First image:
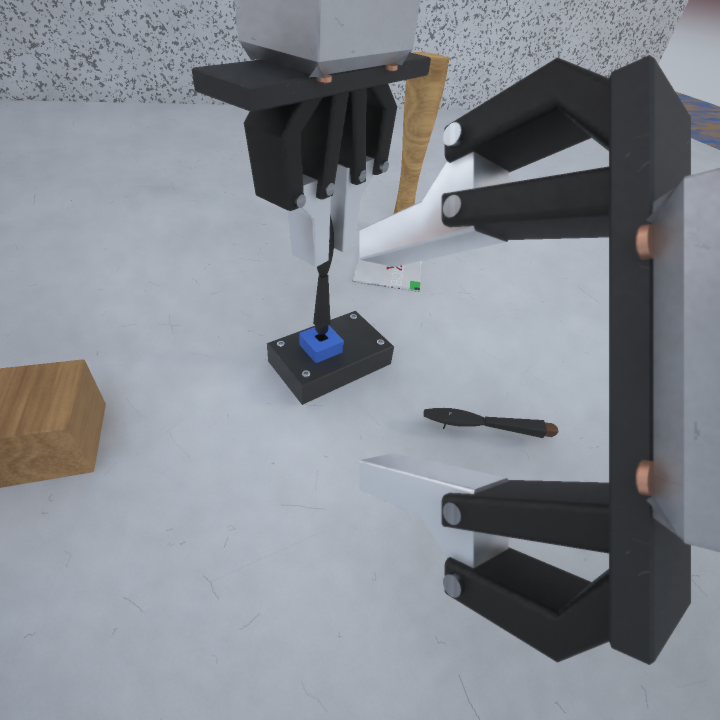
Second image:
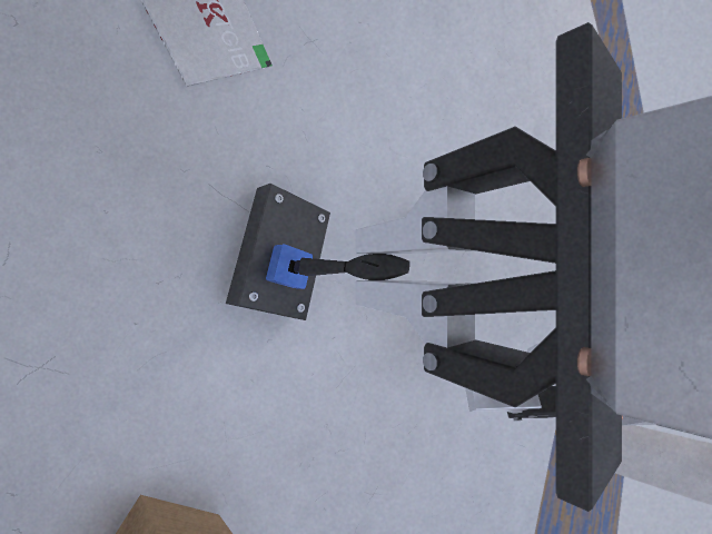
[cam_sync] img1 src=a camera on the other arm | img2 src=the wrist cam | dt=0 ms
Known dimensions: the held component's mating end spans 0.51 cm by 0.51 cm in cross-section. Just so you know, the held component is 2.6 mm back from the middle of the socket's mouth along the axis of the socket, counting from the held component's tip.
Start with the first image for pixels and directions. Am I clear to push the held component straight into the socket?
No. Roll the held component 4 deg clockwise, as seen from its tail end. Then guide it straight in.

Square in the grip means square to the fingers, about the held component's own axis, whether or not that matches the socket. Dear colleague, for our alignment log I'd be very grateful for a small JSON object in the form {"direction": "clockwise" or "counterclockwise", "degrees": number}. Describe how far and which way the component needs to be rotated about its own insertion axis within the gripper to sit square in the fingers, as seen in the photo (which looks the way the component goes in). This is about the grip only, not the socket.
{"direction": "counterclockwise", "degrees": 12}

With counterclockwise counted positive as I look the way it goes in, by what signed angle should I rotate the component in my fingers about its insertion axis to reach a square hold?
12°
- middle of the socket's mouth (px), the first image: x=321, y=337
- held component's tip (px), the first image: x=321, y=333
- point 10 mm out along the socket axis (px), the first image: x=322, y=322
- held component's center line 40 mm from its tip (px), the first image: x=323, y=265
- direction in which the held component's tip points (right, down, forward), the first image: [-0.09, 0.72, 0.69]
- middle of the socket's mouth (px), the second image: x=294, y=267
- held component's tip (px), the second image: x=297, y=266
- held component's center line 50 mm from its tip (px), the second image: x=376, y=266
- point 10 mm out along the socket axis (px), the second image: x=306, y=266
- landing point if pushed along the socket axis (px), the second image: x=294, y=266
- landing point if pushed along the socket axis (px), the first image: x=321, y=337
